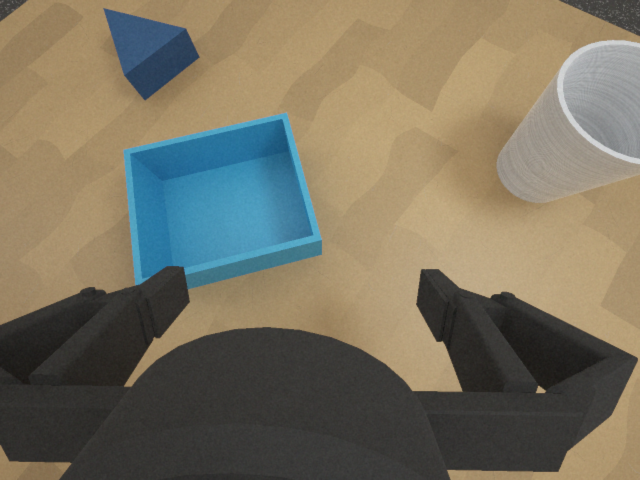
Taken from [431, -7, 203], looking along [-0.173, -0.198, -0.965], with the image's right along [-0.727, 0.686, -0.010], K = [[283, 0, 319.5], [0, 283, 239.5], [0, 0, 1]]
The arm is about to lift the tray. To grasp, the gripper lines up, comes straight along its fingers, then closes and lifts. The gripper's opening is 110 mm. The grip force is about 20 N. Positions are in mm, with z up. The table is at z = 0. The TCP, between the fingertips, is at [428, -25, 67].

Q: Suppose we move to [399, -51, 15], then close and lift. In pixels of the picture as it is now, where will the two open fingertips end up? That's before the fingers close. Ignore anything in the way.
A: [233, 236] and [392, 238]

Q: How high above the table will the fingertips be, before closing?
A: 15 mm

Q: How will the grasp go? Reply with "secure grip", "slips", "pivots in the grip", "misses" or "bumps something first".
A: bumps something first

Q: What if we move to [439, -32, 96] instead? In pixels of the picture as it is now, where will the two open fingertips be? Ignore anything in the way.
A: [117, 282] and [408, 286]
